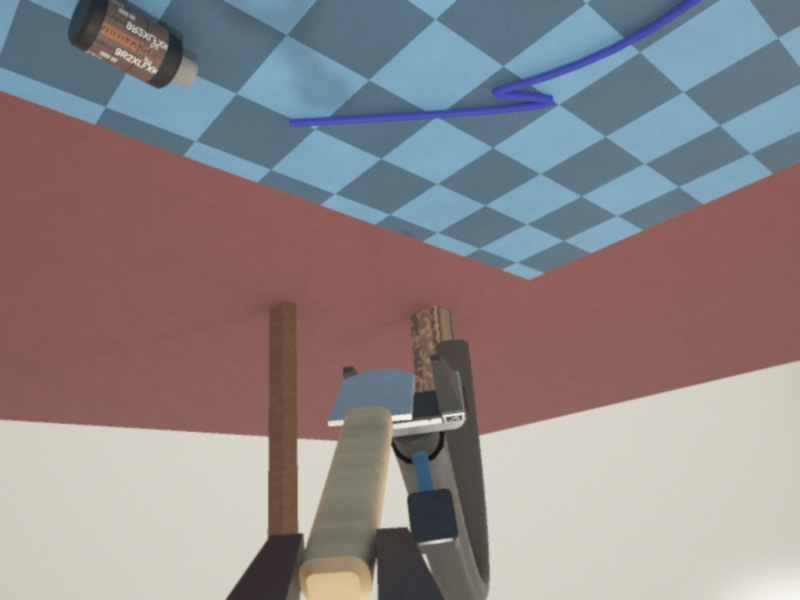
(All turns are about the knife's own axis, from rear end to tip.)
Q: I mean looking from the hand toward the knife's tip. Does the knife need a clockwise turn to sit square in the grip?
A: yes
